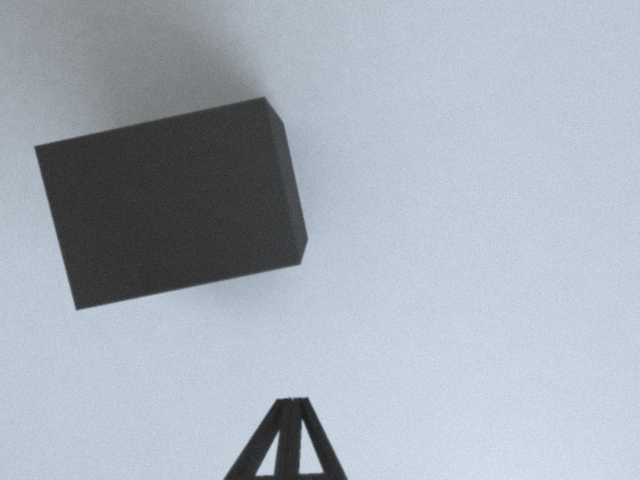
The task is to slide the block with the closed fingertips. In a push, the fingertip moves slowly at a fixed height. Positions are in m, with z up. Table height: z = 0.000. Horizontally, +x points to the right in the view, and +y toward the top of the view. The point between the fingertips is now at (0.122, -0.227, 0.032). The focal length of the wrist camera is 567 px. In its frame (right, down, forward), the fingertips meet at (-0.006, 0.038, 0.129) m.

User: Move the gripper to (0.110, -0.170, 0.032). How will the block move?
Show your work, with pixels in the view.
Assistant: The push goes from (293, 407) to (234, 154).
In the view, it goes mostly up.
The center of mass is at (196, 201). Projected to the push's height, it's at (188, 202).
The push's line passes right of the center of mass.
Pushing up, right of the center of mass, turns it counterclockwise.
Answer: It slides, and turns counterclockwise by about 40° (seen from above).

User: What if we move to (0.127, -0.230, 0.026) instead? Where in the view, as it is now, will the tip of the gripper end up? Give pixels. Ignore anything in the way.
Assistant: (314, 412)
